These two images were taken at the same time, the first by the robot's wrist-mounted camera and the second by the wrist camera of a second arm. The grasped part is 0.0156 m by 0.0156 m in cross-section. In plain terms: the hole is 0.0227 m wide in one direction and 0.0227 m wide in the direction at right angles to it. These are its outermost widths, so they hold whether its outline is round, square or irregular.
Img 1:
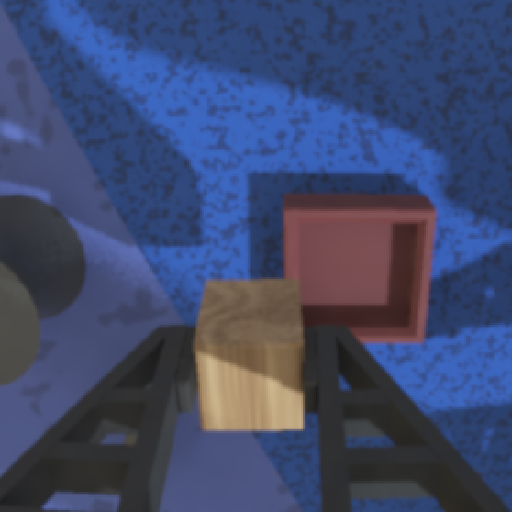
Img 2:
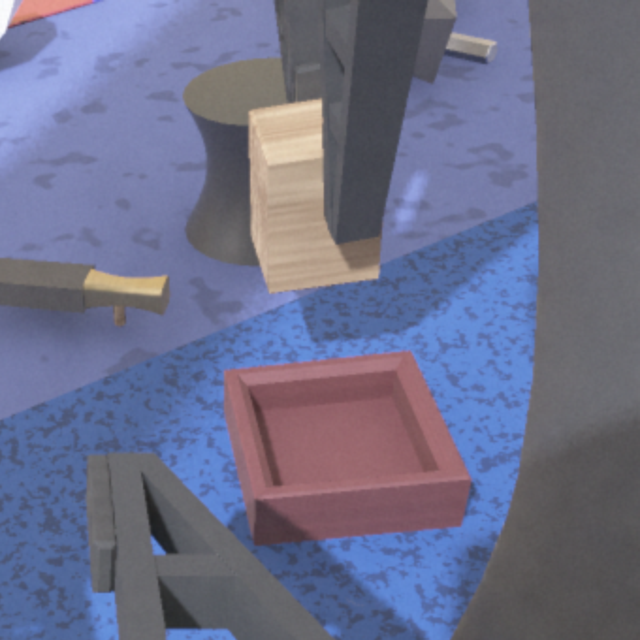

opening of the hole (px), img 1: [357, 279]
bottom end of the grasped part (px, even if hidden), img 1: [253, 318]
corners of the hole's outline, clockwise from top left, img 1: [299, 224], [419, 225], [410, 330], [299, 330]
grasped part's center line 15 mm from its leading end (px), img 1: [251, 366]
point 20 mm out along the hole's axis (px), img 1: [367, 328]
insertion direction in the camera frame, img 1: [0.00, -0.47, 0.88]
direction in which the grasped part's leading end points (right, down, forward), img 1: [-0.03, -0.50, 0.86]
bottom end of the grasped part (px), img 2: [312, 258]
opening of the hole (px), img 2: [338, 418]
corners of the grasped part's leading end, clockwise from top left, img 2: [255, 239], [350, 225], [374, 279], [271, 293]
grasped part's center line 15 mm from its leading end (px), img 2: [314, 168]
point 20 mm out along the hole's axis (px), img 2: [348, 305]
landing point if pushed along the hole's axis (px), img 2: [307, 340]
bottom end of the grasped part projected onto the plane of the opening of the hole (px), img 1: [258, 282]
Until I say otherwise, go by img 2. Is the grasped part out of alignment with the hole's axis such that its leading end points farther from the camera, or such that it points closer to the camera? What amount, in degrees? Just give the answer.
2° farther
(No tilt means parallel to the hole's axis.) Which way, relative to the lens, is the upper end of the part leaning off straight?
Toward the lens
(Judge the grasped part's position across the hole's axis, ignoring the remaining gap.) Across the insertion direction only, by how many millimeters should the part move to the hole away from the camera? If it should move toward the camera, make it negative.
-19 mm
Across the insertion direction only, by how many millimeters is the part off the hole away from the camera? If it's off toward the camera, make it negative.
+19 mm
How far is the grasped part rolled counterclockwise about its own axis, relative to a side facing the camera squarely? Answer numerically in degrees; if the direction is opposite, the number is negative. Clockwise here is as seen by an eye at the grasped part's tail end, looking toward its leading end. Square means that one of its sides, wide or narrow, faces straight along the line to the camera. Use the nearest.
12
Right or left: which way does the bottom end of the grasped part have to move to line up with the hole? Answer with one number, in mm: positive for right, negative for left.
5
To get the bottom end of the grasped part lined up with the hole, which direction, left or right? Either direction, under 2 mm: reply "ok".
right
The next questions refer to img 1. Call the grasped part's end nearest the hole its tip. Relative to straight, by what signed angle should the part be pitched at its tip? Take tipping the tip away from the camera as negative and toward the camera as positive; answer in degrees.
-2°
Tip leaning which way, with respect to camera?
Toward the camera.
